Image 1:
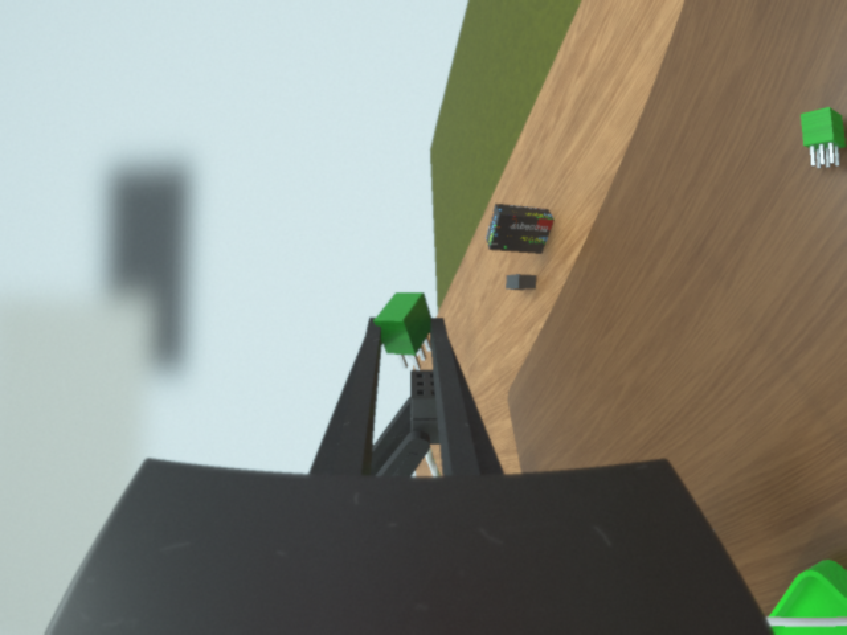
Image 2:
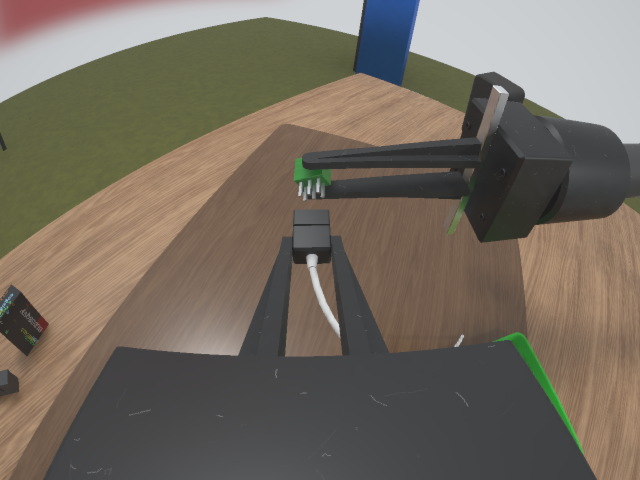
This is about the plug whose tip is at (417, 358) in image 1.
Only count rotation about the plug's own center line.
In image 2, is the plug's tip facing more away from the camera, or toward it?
Toward

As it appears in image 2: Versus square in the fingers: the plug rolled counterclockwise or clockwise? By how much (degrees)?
26° counterclockwise
